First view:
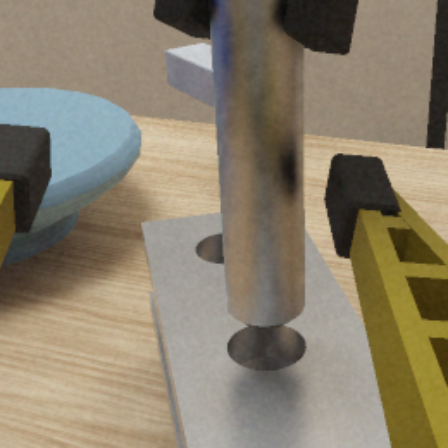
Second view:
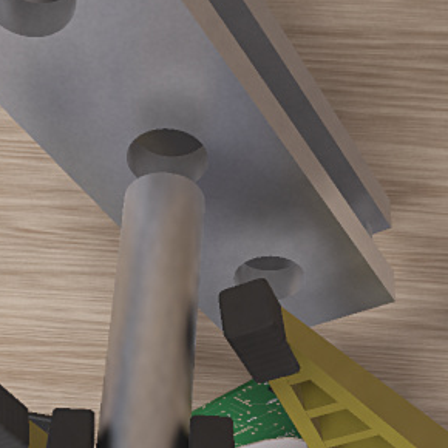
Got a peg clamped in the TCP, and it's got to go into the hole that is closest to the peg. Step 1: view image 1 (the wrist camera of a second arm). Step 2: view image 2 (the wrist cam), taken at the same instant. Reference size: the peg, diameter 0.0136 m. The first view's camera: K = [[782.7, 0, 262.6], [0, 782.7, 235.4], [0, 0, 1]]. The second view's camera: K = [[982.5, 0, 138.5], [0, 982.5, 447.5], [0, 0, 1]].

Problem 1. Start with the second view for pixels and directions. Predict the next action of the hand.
It's lined up and straight, so slide it straight in.
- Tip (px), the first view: (265, 313)
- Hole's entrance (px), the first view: (266, 346)
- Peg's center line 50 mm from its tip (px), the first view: (256, 24)
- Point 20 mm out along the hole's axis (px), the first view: (263, 248)
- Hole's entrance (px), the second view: (167, 159)
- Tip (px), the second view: (165, 192)
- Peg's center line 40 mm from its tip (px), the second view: (147, 394)
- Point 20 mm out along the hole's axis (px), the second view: (159, 250)
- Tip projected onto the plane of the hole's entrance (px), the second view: (168, 160)
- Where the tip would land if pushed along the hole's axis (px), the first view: (266, 346)
